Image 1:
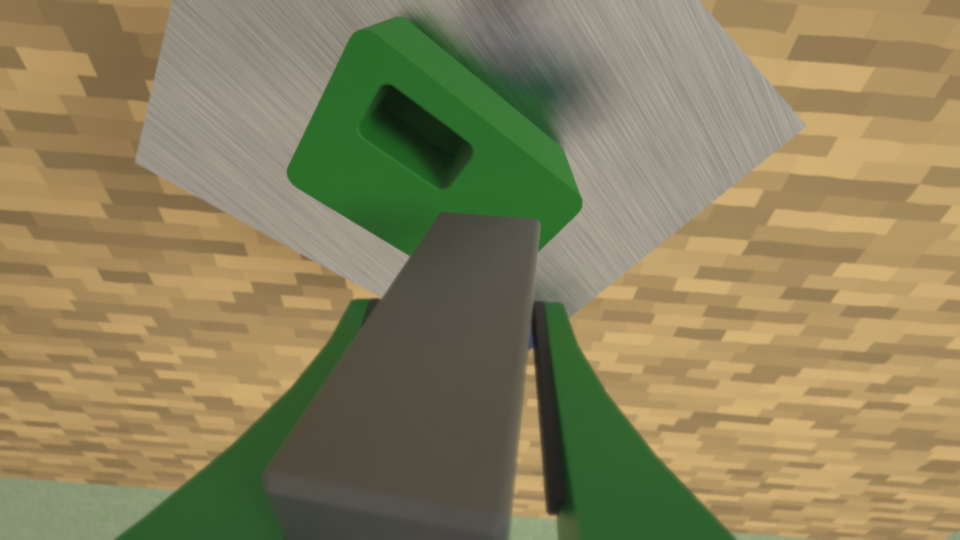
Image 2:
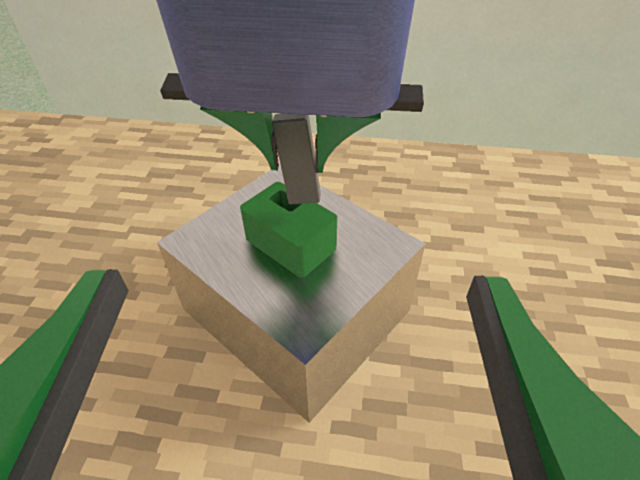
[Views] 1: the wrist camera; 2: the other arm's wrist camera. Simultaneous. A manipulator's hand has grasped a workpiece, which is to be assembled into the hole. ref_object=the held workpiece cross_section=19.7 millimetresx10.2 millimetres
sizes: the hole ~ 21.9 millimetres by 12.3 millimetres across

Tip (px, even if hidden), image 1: [488, 237]
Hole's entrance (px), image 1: [415, 141]
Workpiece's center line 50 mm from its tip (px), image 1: [404, 475]
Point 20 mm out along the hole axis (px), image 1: [395, 181]
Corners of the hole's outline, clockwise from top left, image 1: [383, 79], [476, 149], [443, 193], [354, 132]
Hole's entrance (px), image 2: [285, 200]
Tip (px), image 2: [305, 199]
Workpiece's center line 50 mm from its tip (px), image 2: [291, 125]
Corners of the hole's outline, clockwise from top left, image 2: [267, 197], [280, 189], [303, 202], [290, 212]
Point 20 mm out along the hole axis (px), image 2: [283, 176]
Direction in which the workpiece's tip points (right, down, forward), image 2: [0.13, 0.76, 0.64]
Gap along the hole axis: 13.7 mm
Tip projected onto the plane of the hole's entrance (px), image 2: [305, 215]
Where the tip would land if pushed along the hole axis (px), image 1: [490, 205]
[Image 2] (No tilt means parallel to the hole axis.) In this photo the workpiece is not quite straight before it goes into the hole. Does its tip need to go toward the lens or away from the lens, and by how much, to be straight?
Away from the lens, 6.6°
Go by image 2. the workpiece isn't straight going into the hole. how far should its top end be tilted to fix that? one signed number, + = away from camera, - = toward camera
-6.6°
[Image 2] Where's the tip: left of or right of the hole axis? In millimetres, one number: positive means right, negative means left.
12.9
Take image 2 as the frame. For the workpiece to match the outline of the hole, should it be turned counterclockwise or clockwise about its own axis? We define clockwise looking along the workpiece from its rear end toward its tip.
Clockwise
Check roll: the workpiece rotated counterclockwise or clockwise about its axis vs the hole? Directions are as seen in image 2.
Counterclockwise
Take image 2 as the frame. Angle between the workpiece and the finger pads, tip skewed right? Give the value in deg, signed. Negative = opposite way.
8.4
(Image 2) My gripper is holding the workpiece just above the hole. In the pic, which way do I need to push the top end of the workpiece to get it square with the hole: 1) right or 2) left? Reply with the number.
1
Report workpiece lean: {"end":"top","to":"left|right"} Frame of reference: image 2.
{"end":"top","to":"left"}
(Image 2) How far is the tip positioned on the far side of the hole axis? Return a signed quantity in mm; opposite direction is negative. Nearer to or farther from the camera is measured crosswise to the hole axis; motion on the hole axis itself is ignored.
-16.5
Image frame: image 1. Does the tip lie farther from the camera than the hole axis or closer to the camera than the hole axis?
Farther
